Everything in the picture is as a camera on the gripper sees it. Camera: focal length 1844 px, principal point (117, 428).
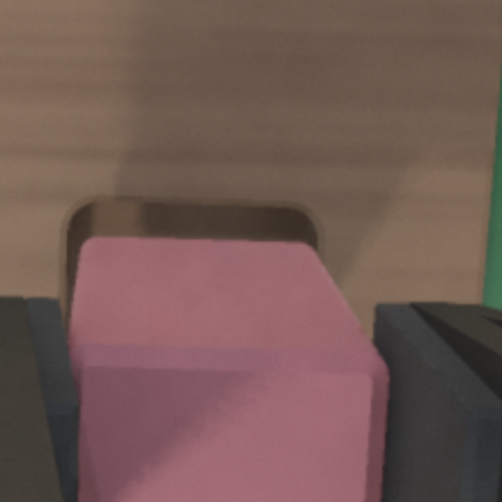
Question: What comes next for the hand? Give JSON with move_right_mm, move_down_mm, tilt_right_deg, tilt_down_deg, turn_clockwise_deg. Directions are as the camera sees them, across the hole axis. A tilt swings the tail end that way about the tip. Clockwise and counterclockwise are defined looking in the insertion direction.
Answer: {"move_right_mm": -0.1, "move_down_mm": 0.1, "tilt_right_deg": 0, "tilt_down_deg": 0, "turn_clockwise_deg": 0}
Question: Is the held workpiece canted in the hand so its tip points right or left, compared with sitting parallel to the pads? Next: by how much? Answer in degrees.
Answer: right, 4.4°
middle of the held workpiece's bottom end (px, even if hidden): (195, 313)
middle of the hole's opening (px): (190, 291)
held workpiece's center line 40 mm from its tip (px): (218, 427)
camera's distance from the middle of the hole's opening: 17.3 cm
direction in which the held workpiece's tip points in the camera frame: [0.00, -0.25, 0.97]
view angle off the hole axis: 10.6°
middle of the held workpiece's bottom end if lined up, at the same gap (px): (194, 314)
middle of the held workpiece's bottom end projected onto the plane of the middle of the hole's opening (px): (191, 291)
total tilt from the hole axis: 0.1°
